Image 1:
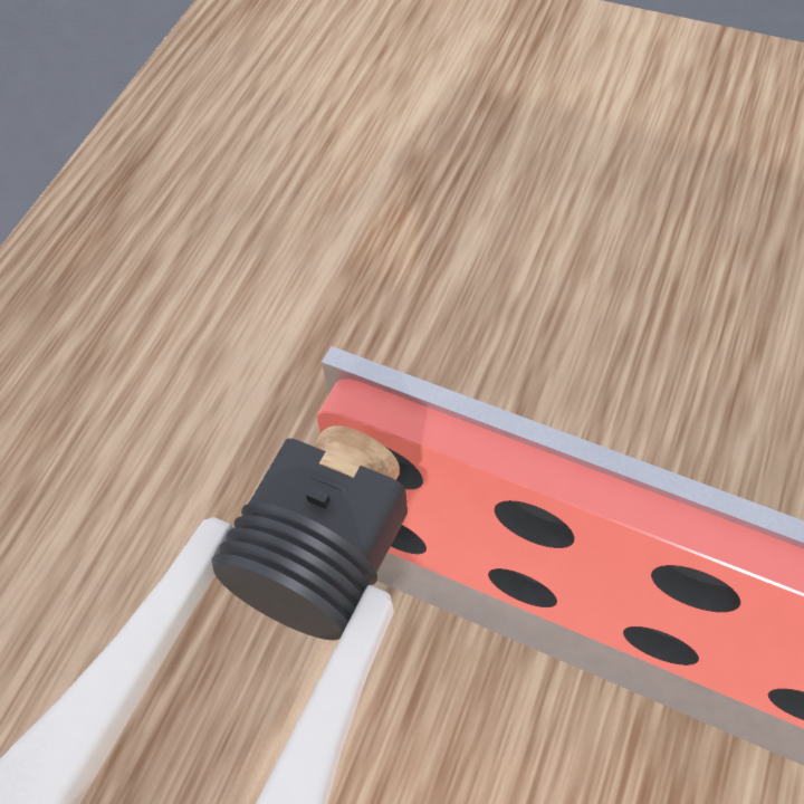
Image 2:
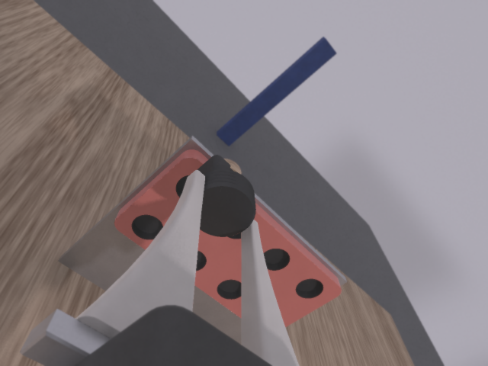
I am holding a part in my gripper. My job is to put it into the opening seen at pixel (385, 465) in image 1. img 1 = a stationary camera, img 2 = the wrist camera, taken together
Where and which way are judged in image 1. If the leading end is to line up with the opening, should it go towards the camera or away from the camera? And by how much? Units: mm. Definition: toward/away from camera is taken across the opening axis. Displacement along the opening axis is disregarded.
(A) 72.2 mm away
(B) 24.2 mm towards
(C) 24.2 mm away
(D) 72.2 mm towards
C
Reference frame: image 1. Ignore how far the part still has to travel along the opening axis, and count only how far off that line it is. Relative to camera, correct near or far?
Far
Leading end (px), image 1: (361, 451)
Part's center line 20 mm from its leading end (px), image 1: (316, 531)
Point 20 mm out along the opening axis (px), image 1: (347, 537)
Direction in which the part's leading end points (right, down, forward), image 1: [0.42, -0.78, 0.46]
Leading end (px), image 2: (224, 173)
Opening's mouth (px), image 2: (192, 189)
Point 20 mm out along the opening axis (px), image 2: (189, 209)
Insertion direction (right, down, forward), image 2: [-0.02, -0.52, 0.85]
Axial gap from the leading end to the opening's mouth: 10.3 mm
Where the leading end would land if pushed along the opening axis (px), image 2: (224, 164)
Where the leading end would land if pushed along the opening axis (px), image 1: (382, 412)
